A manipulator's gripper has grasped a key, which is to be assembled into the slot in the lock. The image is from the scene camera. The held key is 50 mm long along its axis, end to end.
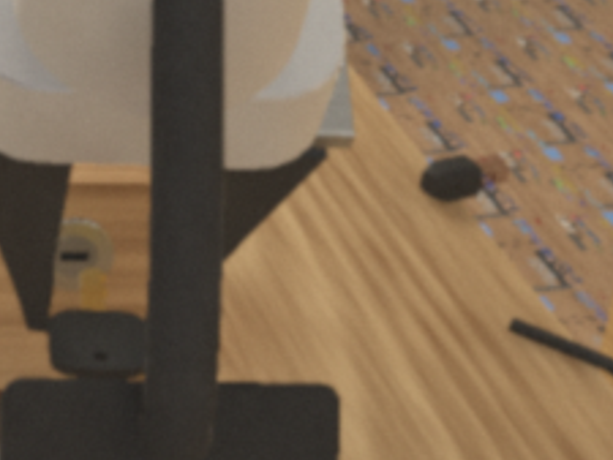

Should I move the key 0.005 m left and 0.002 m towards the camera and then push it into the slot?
No. Tilt the key's rear end 3° towards the camera, pivoting on its tip. Then make that move, and push it straight in.
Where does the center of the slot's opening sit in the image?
(74, 256)
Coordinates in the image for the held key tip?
(92, 271)
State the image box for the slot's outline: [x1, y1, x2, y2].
[59, 251, 89, 260]
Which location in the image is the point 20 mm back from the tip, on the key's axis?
(95, 310)
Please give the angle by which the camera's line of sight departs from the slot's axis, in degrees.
30
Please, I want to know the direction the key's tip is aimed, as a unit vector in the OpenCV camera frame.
[-0.05, -0.66, 0.75]
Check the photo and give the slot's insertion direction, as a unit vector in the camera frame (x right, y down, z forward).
[-0.07, -0.62, 0.78]
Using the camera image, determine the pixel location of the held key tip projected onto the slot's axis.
(76, 268)
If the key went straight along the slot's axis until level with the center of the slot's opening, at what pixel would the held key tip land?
(90, 258)
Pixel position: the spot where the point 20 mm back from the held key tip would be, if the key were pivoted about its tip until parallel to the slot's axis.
(97, 307)
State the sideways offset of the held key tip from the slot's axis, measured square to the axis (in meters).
0.005
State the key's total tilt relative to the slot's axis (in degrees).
4
